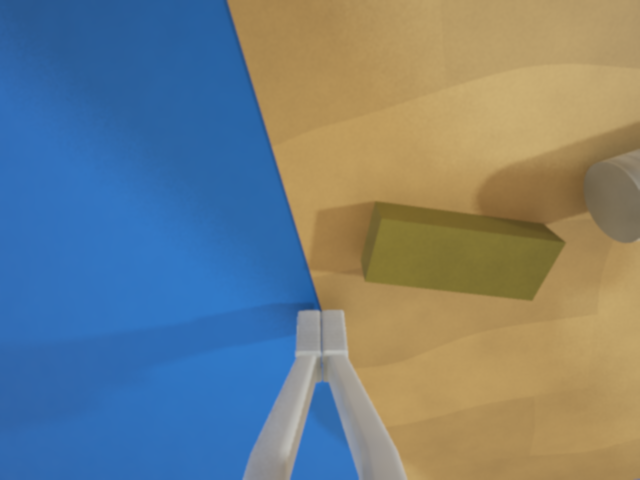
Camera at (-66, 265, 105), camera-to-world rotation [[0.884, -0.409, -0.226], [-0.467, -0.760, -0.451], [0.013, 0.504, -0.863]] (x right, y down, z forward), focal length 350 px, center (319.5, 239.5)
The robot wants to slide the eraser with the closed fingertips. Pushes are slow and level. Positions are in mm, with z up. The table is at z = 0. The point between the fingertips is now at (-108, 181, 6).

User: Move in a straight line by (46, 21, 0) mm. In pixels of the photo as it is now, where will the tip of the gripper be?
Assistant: (416, 232)

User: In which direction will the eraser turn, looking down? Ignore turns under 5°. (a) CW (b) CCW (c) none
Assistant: a

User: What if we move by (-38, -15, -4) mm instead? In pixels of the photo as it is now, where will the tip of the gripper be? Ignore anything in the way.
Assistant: (259, 371)
